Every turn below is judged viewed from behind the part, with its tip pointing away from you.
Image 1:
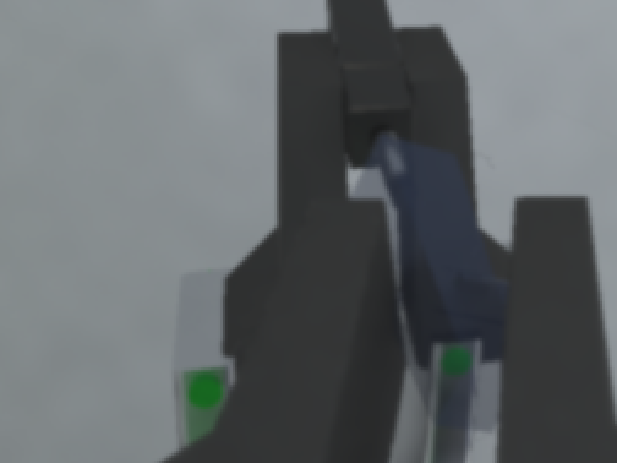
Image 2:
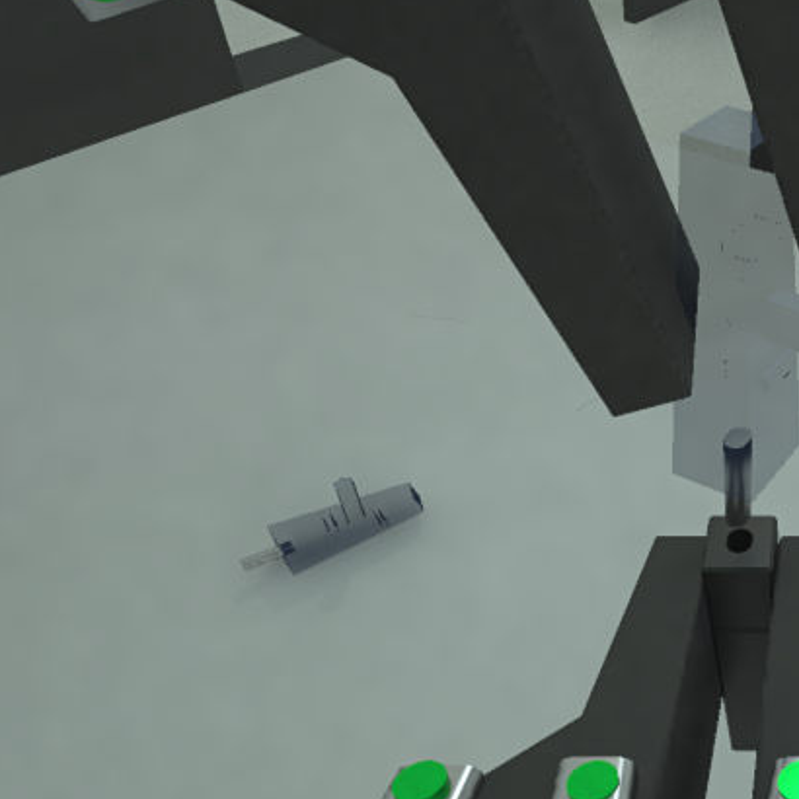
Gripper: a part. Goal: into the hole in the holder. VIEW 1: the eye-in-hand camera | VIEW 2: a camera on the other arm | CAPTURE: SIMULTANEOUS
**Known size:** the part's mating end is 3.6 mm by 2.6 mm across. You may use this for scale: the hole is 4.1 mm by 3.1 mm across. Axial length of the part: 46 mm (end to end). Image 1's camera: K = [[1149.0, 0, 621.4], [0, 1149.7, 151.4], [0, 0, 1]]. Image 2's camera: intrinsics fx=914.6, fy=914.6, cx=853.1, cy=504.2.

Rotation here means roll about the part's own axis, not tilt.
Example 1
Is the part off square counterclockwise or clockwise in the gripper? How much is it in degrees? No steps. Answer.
clockwise, 31°
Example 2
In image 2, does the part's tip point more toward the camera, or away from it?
away
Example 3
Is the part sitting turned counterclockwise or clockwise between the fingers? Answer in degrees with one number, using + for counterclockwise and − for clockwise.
-31
